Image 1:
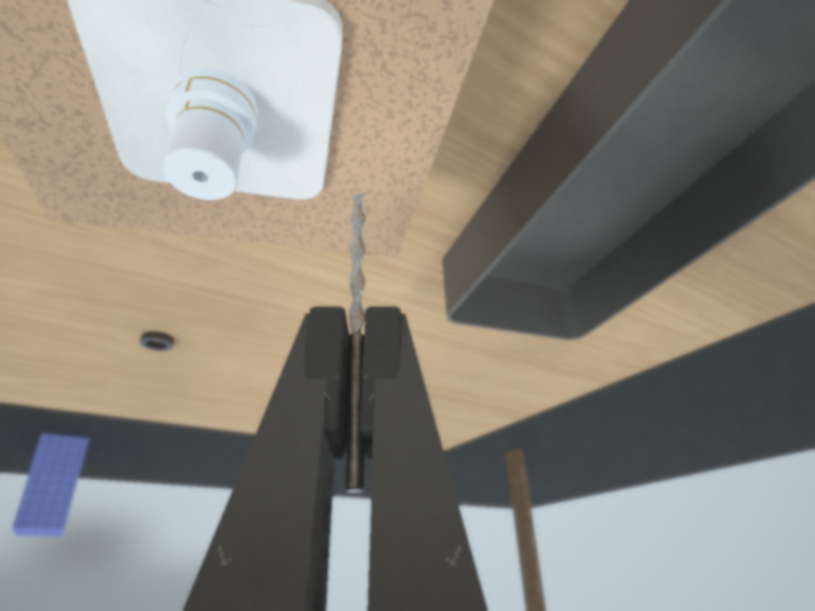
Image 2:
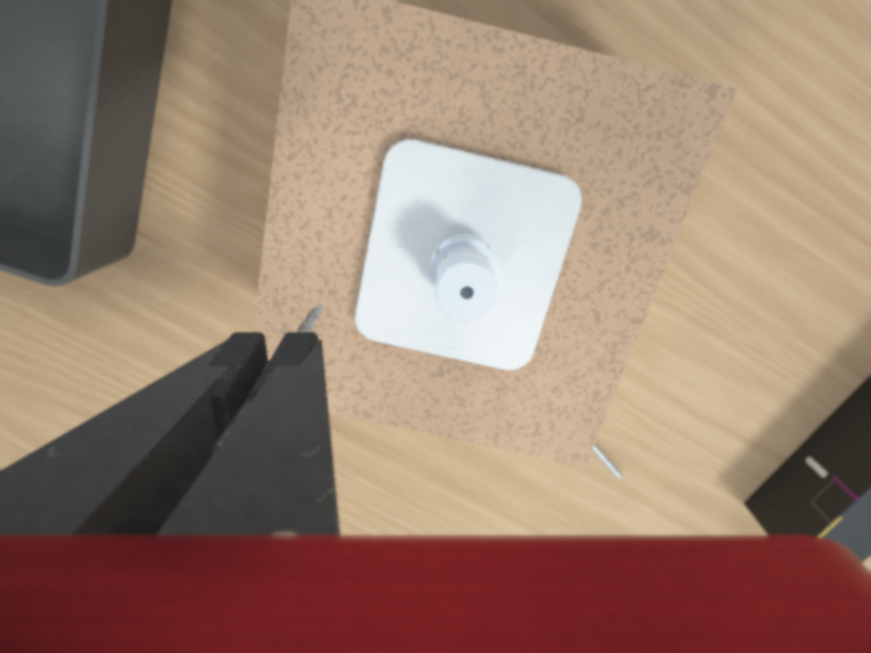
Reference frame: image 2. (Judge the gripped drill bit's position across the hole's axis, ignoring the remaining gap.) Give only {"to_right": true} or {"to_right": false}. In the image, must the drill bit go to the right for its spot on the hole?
{"to_right": true}
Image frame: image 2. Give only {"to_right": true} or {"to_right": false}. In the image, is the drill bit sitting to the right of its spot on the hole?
{"to_right": false}
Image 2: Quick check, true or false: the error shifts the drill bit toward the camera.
False
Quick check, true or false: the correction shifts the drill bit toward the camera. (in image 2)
True
